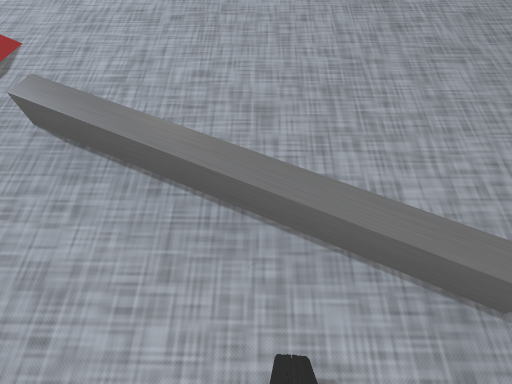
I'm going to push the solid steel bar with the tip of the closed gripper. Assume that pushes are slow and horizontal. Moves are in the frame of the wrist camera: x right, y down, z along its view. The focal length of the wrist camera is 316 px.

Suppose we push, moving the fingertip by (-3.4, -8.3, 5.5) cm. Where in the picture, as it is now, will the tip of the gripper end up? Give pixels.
(214, 146)

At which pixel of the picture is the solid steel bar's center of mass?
(228, 173)

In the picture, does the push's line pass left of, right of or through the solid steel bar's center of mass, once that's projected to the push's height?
Through it

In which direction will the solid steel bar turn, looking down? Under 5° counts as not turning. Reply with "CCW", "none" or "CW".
none

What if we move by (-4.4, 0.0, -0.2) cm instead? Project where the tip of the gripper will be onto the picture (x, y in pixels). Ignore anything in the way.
(167, 362)

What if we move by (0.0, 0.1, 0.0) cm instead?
(291, 364)

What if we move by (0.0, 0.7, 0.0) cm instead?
(291, 379)
